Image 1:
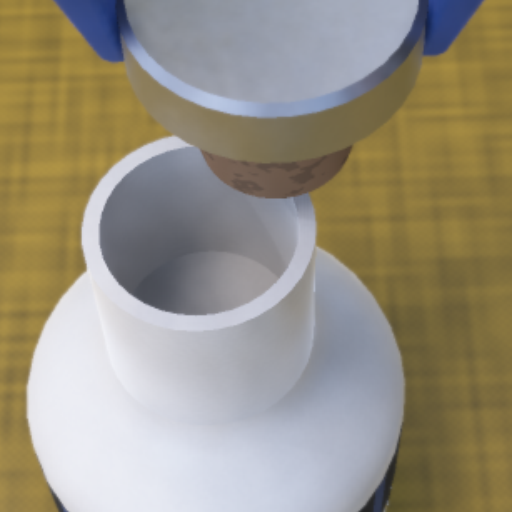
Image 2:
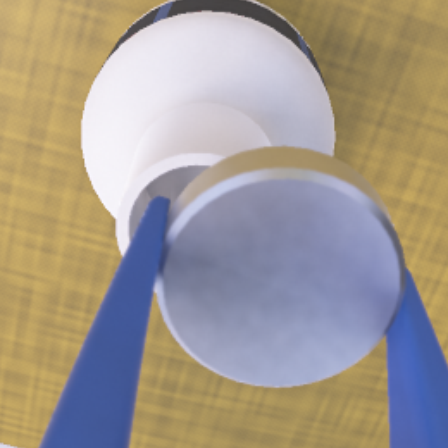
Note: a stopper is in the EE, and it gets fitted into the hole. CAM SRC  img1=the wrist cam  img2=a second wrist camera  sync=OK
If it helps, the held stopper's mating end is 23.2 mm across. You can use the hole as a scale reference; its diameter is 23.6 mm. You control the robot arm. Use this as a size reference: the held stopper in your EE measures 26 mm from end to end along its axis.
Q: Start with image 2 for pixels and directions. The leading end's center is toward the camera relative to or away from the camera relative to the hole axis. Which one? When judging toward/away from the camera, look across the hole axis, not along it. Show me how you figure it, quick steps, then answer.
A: Image 2: leading end at (273, 206), hole at (199, 232)
Image 1: leading end at (276, 135), hole at (199, 227)
Let g be the gap along the axis, d the offset away from image 2's camera, and s the offset to the right in image 2
s ≈ 11.9 mm
In image 2 it looks -4.9 mm out along the axis: 0.45 g + 0.89 d - 0.09 s = -4.9
In image 1 it looks 9.9 mm out along the axis: 0.54 g - 0.83 d + 0.17 s = 9.9
Solving: g = 4.5 mm, d = -6.6 mm
Answer: toward

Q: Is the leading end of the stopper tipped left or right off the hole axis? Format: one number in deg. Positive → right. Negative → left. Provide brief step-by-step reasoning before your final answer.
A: Leading end at (273, 206)
20 mm back along its center line: (279, 268)
If it were straight, that would be at (280, 270)
The difference has a component of 0.4 px left
At about 7.47 px/mm, that's 0.4 / 7.47 = 0.1 mm
Its tail end leans asin(0.1 / 20) = 0° that way
Answer: 0

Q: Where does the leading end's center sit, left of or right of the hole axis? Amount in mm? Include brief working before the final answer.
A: Leading end at (273, 206), hole at (199, 232)
Gap along the axis ≈ 4.5 mm
Pushed straight in, it lands at (272, 194)
Its miss has a component of 73.1 px right
Scale that way ≈ 6.17 px/mm
Offset = 73.1 / 6.17 = 11.8 mm
Answer: right, 11.8 mm
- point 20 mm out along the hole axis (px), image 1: (188, 126)
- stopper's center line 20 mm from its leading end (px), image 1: (272, 22)
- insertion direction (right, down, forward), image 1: [0.00, 0.51, 0.86]
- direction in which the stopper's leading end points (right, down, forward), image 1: [0.01, 0.52, 0.85]
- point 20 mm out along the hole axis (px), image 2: (194, 296)
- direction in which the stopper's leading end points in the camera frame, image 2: [-0.18, -0.44, 0.88]
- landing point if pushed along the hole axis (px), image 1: (276, 157)
